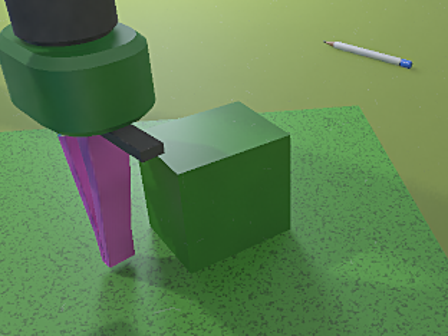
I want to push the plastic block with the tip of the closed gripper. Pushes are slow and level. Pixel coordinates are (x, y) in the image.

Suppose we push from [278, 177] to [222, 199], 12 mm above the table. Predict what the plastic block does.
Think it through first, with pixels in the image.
In the image, it goes mostly left.
The center of mass is at [216, 183]. Projected to the push's height, it's at [218, 212].
The push's line passes above the center of mass.
Pushing left, above the center of mass, turns it counterclockwise.
Answer: It slides, and turns counterclockwise by about 10° (seen from above).
